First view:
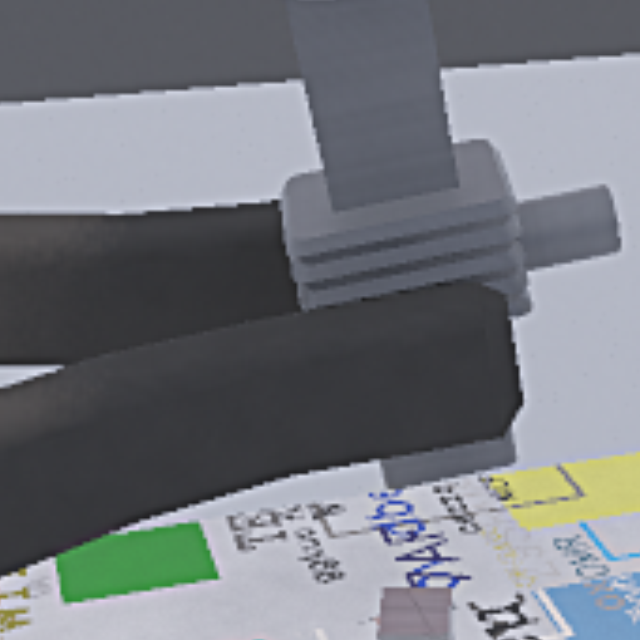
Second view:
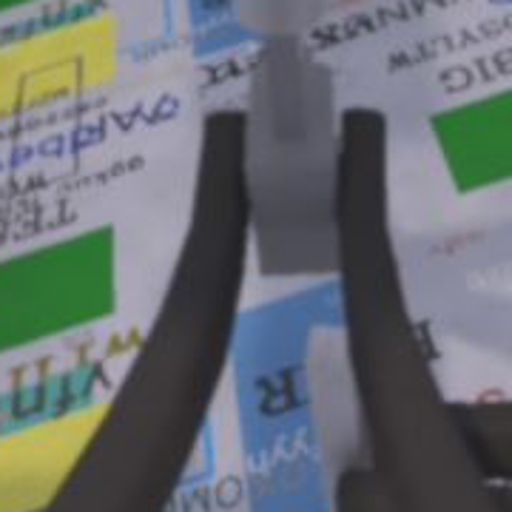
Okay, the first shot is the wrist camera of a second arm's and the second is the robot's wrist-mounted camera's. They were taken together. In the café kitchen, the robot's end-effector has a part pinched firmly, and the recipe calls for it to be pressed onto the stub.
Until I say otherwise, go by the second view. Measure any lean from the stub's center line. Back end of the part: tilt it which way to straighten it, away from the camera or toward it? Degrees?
Away from the camera, 7°
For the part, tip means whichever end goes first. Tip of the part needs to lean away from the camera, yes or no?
No
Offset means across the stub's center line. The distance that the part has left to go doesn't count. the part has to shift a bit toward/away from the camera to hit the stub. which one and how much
toward, 3.7 mm
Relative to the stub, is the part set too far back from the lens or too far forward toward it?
Too far back from the lens, 3.7 mm.
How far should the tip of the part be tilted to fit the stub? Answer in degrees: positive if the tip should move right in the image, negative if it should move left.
+3°
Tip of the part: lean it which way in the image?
Right
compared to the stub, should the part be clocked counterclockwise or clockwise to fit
clockwise
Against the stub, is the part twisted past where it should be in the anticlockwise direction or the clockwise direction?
anticlockwise
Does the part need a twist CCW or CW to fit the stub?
It needs a 10° twist CW.
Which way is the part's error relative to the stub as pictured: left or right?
Left
